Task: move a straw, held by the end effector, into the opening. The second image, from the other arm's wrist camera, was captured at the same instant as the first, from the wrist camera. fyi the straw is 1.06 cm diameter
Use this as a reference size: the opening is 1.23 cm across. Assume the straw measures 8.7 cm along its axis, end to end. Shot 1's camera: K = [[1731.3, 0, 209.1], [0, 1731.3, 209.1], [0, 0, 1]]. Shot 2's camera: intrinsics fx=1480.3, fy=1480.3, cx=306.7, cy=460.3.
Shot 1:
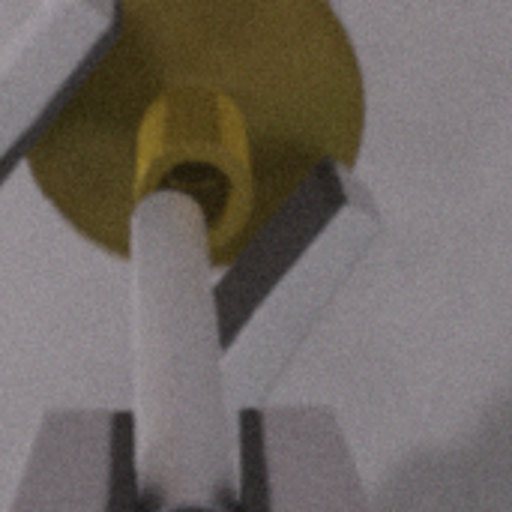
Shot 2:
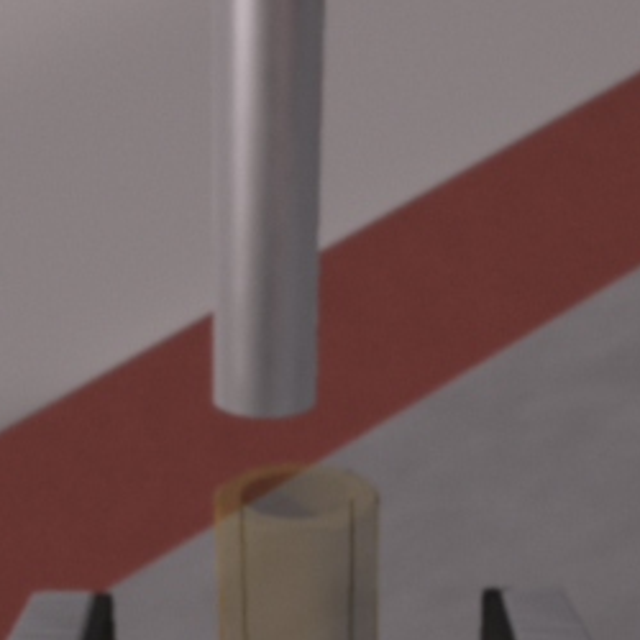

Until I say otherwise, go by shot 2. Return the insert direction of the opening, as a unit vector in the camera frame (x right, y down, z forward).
[0.01, 0.92, 0.39]
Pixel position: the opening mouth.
[296, 494]
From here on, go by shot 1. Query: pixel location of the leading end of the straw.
[167, 225]
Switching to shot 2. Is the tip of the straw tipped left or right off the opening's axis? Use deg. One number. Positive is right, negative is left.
-1.7
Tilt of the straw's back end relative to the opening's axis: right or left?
Right
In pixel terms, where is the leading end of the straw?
[264, 399]
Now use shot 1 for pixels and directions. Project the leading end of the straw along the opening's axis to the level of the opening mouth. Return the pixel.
[168, 197]
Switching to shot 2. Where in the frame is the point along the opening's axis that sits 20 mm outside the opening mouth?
[294, 318]
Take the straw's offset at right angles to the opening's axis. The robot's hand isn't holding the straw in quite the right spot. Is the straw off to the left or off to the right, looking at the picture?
It's off to the left.
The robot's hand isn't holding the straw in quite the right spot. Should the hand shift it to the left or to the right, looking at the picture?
It should shift it to the right.
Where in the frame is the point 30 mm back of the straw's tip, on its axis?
[267, 107]
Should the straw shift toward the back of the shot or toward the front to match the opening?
Toward the back
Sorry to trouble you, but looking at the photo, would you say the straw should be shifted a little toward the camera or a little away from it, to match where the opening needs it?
away
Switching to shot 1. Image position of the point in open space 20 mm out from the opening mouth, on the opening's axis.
[196, 245]
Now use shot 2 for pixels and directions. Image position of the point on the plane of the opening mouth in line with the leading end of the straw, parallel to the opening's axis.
[266, 503]
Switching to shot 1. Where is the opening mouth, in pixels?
[194, 197]
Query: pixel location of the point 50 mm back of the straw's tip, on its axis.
[178, 378]
